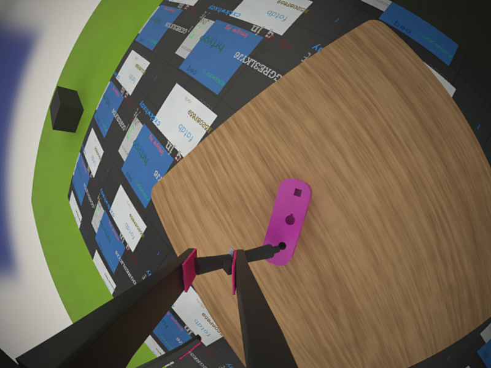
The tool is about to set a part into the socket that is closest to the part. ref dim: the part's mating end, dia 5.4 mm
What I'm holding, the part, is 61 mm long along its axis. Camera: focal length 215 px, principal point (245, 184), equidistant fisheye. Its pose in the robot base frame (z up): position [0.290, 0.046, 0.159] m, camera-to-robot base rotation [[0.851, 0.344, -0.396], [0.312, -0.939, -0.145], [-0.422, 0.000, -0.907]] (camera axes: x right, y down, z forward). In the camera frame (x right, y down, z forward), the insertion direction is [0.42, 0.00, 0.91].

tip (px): (277, 249)
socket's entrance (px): (282, 246)
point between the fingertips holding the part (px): (215, 261)
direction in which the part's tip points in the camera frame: [0.83, 0.00, 0.56]
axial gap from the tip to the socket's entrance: 6 mm
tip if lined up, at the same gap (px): (279, 248)
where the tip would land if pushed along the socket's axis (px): (280, 246)
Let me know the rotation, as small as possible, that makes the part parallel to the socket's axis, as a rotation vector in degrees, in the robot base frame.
[-11, 29, 0]
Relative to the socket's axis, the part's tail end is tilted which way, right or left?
left
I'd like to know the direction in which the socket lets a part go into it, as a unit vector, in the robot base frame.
[0.00, 0.00, -1.00]
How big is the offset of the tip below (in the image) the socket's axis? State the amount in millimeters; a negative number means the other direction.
1
